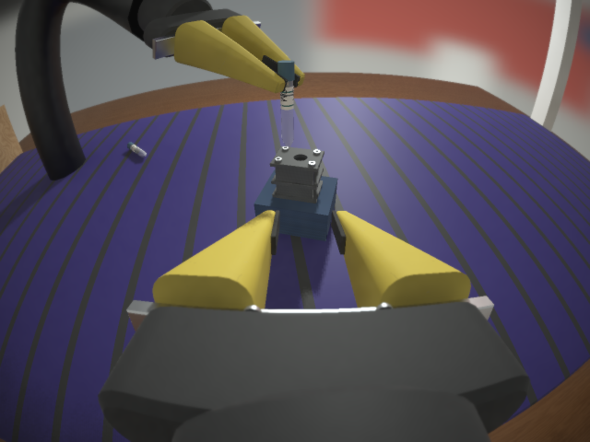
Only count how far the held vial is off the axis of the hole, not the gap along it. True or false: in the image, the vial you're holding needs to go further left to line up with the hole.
False

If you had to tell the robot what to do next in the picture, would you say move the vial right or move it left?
I'd say move it right.

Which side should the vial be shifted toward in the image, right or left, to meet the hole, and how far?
Right, 9.7 mm
